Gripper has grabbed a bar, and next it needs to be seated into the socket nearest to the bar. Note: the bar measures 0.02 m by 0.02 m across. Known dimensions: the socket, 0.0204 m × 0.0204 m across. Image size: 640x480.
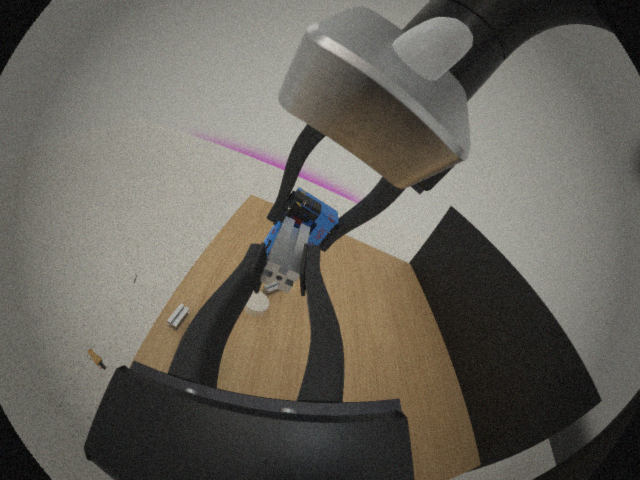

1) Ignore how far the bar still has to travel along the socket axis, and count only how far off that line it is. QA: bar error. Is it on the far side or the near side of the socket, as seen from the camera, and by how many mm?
Near side, 1.8 mm

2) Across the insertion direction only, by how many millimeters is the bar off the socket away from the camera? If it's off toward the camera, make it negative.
-1.8 mm

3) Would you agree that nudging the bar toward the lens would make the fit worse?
Yes

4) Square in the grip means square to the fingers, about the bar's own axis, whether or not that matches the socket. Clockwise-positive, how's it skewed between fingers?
+28°

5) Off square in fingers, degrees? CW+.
+28°

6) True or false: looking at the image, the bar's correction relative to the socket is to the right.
True

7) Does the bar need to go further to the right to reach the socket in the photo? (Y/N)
Y

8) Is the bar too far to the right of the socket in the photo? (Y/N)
N

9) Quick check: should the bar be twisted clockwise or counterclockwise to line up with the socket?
clockwise

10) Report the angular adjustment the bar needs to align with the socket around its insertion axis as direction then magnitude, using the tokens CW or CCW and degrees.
CW 6

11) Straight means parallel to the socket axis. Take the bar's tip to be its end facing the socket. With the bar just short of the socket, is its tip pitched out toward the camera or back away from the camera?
Out toward the camera
